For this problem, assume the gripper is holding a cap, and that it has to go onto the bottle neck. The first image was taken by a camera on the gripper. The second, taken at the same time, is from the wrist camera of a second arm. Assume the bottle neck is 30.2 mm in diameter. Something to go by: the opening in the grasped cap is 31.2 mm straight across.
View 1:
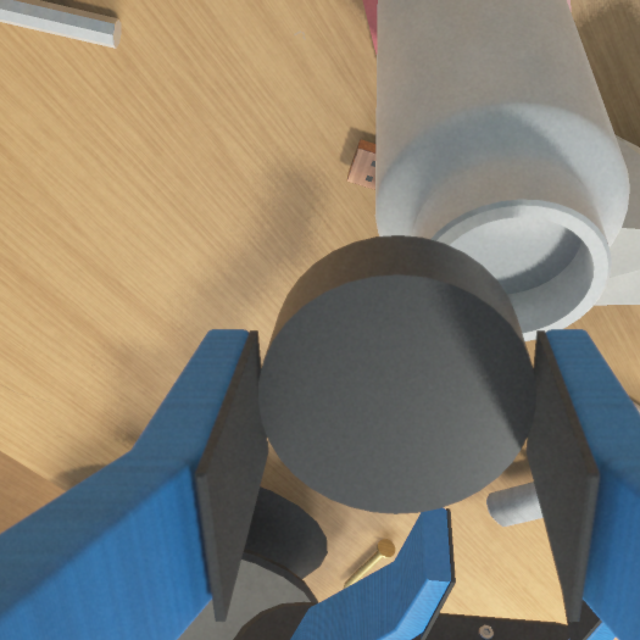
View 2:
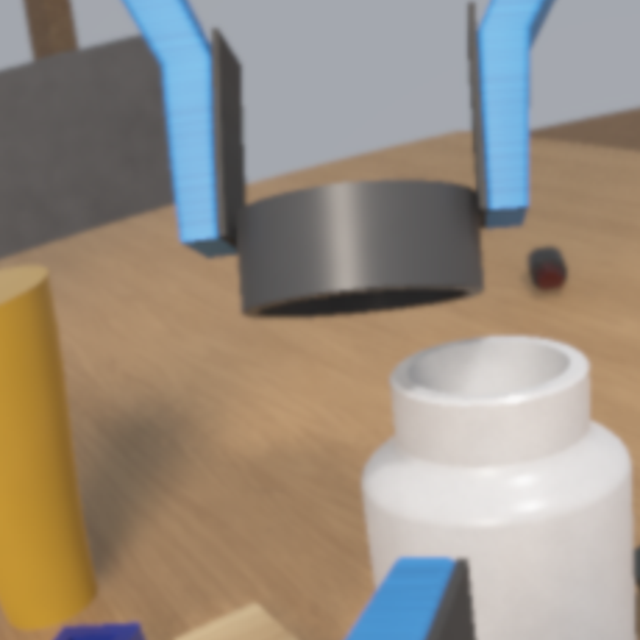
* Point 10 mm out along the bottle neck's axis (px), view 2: (485, 302)
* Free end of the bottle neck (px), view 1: (512, 280)
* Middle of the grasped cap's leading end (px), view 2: (363, 303)
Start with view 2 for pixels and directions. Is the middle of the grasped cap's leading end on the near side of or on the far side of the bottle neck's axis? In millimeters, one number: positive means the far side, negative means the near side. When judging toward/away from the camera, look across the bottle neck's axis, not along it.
-1.9
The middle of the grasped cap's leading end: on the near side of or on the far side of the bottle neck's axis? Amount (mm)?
Near side, 1.9 mm
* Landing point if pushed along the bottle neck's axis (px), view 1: (396, 292)
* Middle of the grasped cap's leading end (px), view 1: (397, 351)
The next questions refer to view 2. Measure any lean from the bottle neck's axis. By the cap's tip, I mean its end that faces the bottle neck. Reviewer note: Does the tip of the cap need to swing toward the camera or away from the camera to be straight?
The tip needs to swing 21° away from the camera.
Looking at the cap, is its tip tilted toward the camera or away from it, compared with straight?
toward
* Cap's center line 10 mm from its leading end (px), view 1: (397, 386)
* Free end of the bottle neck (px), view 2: (488, 365)
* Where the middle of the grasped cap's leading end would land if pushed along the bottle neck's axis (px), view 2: (370, 381)
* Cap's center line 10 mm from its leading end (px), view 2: (358, 235)
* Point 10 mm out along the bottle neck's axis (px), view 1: (520, 328)
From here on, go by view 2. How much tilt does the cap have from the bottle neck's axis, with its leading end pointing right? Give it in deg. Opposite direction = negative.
0
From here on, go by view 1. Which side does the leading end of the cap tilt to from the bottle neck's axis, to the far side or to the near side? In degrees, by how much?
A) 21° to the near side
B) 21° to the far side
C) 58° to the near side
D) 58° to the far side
B
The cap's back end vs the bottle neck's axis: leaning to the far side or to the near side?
Near side
